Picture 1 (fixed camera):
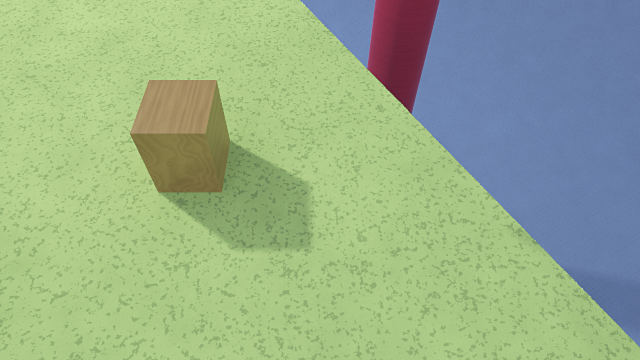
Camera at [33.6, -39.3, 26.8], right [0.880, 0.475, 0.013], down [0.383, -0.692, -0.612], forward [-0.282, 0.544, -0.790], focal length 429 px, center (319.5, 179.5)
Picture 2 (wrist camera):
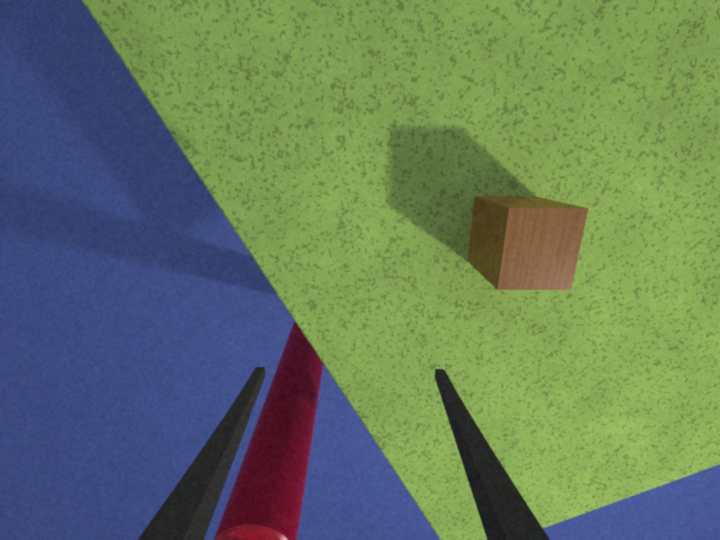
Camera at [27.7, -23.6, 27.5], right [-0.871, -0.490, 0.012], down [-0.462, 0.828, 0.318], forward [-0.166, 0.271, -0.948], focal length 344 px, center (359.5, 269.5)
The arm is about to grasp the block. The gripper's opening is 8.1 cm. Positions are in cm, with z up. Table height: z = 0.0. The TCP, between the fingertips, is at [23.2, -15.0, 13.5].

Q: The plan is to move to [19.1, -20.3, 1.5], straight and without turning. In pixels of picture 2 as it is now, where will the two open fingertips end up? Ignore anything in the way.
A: [379, 249] and [481, 251]

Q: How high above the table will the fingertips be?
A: 1.5 cm

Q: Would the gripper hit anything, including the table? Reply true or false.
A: true
